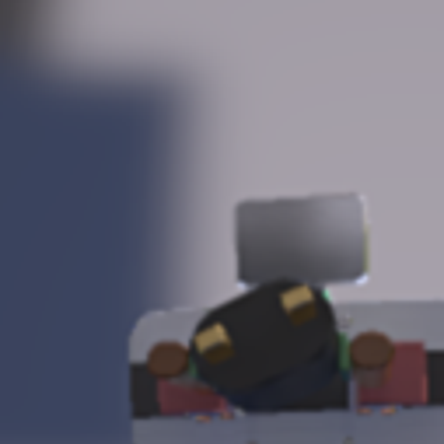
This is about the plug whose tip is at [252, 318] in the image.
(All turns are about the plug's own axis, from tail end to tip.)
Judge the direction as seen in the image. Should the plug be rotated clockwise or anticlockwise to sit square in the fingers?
Clockwise

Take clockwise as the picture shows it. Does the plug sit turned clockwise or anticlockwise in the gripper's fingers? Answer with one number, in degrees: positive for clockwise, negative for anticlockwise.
-23

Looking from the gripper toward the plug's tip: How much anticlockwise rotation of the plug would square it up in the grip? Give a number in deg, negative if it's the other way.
+23

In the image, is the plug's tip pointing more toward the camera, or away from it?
Toward

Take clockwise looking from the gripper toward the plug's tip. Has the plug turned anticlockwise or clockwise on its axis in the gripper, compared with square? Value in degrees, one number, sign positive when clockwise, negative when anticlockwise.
+23
